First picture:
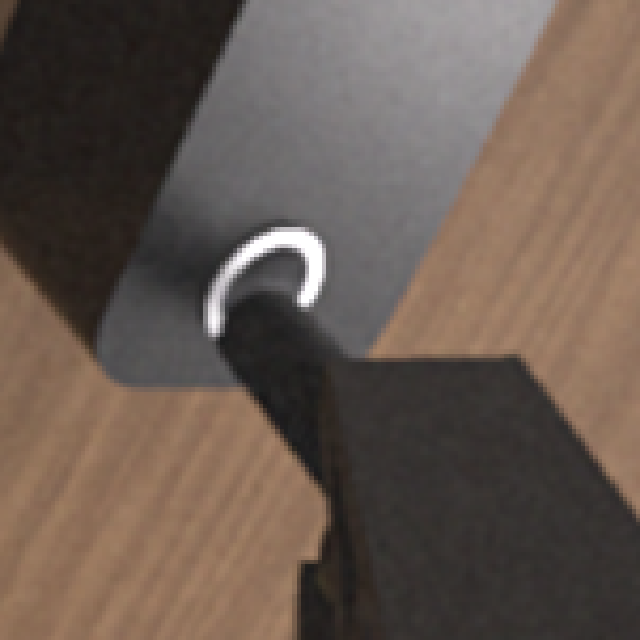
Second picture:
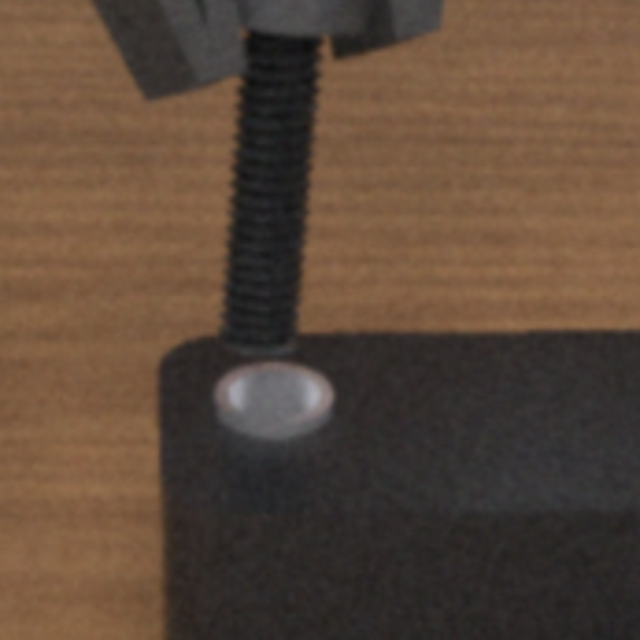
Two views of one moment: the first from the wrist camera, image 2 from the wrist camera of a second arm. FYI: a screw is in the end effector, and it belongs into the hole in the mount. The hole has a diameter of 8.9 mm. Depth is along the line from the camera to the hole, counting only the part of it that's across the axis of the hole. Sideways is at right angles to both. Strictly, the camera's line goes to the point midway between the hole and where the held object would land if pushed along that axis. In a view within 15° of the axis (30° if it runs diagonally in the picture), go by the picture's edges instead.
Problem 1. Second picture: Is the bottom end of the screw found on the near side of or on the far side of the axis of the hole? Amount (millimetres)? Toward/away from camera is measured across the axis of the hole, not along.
Far side, 2.4 mm
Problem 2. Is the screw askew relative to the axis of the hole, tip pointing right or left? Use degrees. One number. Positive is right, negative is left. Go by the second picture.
-4
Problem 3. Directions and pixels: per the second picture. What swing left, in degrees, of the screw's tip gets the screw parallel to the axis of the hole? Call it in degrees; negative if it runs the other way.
-4
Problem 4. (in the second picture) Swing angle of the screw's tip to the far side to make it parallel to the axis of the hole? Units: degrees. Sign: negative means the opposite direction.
14
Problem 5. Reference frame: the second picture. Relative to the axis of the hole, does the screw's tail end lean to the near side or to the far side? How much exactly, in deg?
Far side, 14°
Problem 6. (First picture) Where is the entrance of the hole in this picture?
[266, 289]
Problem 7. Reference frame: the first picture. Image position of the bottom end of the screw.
[259, 328]
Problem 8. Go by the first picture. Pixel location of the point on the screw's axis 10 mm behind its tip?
[311, 393]
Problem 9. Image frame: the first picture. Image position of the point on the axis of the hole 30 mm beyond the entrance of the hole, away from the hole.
[497, 526]
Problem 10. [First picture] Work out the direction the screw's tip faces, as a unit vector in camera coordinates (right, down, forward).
[-0.28, -0.46, 0.84]
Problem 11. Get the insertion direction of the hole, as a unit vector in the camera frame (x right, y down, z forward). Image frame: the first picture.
[-0.46, -0.56, 0.69]
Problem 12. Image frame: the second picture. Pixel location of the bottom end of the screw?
[257, 346]
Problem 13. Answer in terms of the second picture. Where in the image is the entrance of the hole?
[274, 393]
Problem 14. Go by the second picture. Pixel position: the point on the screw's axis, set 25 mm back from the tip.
[281, 53]
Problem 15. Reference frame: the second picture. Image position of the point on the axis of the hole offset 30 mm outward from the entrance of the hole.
[281, 67]
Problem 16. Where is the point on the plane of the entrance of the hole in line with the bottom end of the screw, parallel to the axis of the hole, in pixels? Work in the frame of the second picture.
[257, 380]
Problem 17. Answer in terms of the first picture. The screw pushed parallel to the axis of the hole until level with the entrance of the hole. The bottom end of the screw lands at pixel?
[236, 303]
